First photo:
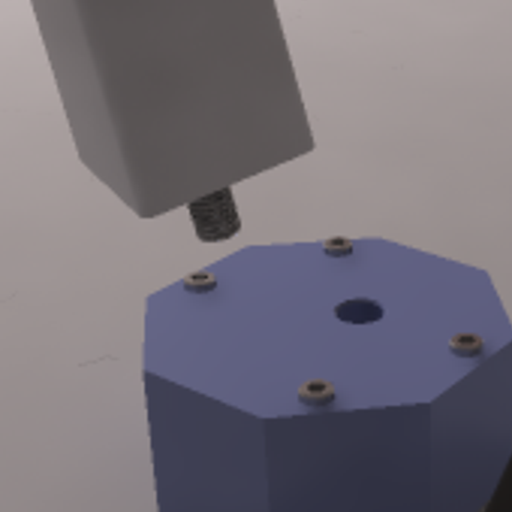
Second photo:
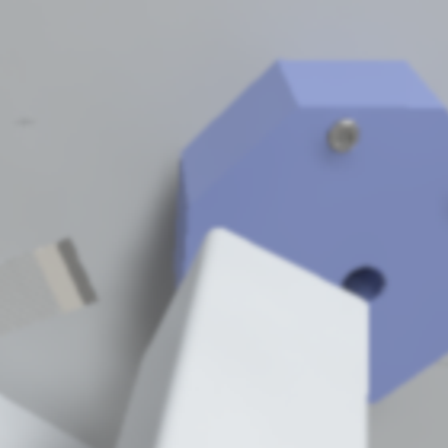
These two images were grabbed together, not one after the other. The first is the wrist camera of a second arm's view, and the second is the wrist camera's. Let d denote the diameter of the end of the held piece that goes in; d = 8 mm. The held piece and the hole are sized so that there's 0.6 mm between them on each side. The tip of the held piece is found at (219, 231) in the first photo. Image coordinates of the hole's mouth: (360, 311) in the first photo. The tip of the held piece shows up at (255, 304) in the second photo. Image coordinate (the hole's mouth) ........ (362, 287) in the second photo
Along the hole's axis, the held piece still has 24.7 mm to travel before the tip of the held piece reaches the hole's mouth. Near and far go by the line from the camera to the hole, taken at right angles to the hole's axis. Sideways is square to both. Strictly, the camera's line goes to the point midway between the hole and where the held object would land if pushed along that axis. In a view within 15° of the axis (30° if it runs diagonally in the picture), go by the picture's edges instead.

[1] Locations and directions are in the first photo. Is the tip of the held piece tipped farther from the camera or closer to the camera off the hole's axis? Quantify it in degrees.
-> farther, 5°

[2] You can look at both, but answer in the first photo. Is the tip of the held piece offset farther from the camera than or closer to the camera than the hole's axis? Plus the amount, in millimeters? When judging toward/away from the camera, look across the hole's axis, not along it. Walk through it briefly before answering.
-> The first photo: tip at (219, 231), hole at (360, 311)
The second photo: tip at (255, 304), hole at (362, 287)
Let g be the gap along the axis, d the offset away from the first photo's camera, and s the offset to the right in the first photo
s ≈ -24.6 mm
In the first photo it looks 14.5 mm out along the axis: 0.88 g + 0.47 d + 0.03 s = 14.5
In the second photo it looks -18.9 mm across the axis (right is positive): 0.98 d + 0.2 s = -18.9
Solving: g = 24.9 mm, d = -14.3 mm
=> closer, 14.3 mm

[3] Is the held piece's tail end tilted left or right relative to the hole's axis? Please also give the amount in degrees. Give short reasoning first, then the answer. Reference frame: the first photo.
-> Tip at (219, 231)
30 mm back along its center line: (172, 72)
If it were straight, that would be at (206, 62)
The difference has a component of 33.5 px left
At about 6.38 px/mm, that's 33.5 / 6.38 = 5.3 mm
Its tail end leans asin(5.3 / 30) = 10° that way, so its tip points right
=> left, 10°

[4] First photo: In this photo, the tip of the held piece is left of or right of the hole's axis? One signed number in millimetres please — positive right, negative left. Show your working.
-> Tip at (219, 231), hole at (360, 311)
Gap along the axis ≈ 24.7 mm
Pushed straight in, it lands at (228, 355)
Its miss has a component of 133.6 px left
Scale that way ≈ 5.43 px/mm
Offset = 133.6 / 5.43 = 24.6 mm
=> -24.6

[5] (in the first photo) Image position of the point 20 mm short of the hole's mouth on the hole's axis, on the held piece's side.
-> (357, 216)

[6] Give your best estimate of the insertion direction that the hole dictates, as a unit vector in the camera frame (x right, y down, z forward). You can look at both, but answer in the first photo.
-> [-0.04, 0.90, 0.44]

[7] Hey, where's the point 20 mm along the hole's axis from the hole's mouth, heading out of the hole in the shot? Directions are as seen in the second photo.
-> (382, 333)

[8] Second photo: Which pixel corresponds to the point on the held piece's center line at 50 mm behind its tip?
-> (233, 440)

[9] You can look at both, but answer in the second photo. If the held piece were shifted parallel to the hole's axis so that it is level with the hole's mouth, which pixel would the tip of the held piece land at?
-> (242, 248)

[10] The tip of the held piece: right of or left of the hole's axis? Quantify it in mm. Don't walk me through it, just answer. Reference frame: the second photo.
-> left, 20.9 mm

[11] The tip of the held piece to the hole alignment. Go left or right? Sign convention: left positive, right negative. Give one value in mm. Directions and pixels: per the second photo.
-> -20.9
